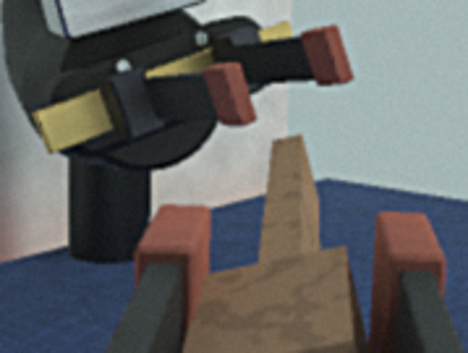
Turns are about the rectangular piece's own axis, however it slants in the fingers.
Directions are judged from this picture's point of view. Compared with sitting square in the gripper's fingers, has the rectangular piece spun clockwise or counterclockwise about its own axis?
Counterclockwise
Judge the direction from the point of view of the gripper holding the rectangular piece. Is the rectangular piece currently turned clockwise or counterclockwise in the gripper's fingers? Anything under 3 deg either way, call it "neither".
Counterclockwise
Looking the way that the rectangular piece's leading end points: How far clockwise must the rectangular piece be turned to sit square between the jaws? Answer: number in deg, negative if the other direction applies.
15
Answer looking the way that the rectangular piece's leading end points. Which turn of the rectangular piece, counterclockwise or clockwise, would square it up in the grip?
Clockwise
